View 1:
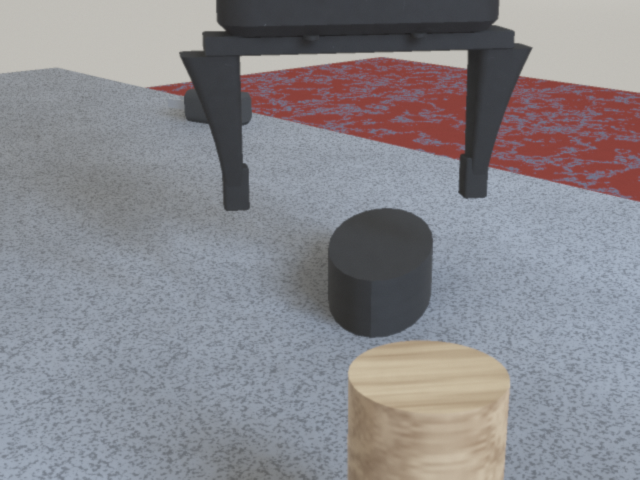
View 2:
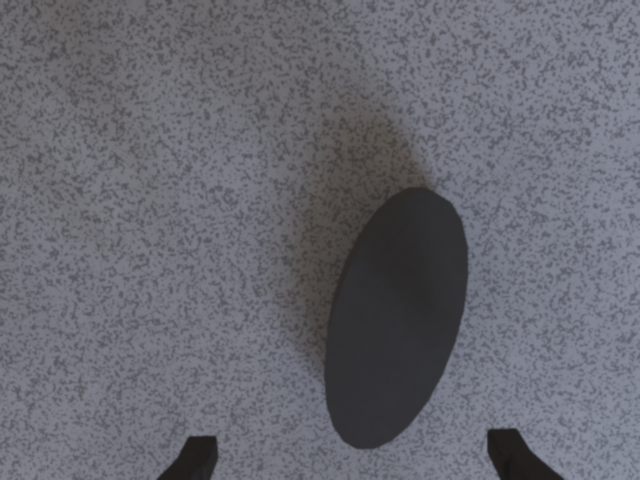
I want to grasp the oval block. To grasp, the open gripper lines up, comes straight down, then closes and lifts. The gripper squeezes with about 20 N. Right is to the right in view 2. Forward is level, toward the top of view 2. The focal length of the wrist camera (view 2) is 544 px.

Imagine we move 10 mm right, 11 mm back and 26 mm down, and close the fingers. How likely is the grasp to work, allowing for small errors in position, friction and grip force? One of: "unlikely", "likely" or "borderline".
borderline
